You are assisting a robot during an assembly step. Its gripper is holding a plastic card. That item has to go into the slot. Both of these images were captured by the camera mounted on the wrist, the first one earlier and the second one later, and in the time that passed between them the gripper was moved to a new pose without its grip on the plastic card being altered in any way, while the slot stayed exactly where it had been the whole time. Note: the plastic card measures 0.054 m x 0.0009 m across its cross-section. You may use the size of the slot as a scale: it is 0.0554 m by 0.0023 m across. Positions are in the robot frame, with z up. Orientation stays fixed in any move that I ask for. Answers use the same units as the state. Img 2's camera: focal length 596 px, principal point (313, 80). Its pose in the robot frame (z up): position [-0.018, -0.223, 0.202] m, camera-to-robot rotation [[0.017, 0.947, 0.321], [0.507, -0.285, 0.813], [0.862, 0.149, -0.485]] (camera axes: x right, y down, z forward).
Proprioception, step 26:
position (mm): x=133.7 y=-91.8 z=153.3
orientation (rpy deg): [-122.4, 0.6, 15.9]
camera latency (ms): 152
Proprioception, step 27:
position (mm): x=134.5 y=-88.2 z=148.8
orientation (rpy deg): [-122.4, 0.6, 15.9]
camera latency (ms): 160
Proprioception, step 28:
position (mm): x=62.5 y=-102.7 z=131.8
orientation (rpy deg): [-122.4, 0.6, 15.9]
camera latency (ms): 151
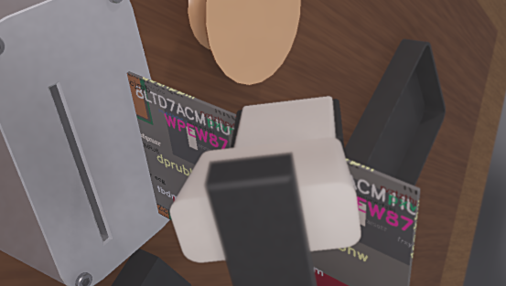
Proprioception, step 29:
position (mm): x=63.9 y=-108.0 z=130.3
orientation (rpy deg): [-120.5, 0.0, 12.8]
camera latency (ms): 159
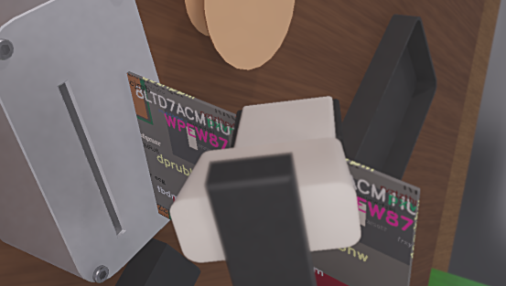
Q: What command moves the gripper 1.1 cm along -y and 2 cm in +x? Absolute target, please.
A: x=83.9 y=-119.0 z=130.3
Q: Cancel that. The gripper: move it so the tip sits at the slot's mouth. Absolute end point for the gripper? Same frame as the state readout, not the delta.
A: x=68.6 y=-116.5 z=117.7
